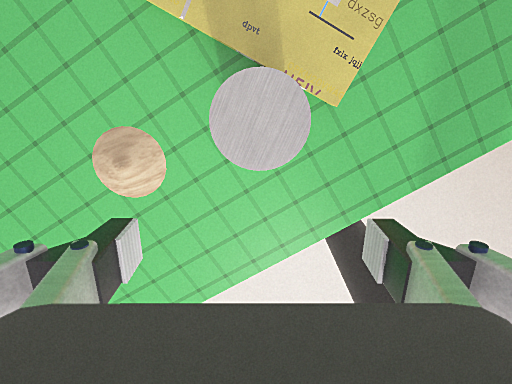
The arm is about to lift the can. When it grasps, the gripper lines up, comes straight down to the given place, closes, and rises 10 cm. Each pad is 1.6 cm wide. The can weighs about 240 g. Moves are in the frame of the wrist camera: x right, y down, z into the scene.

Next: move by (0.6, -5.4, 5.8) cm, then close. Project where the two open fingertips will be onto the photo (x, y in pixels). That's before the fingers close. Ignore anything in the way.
(192, 123) and (338, 124)

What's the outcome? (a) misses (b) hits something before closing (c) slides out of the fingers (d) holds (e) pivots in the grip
d
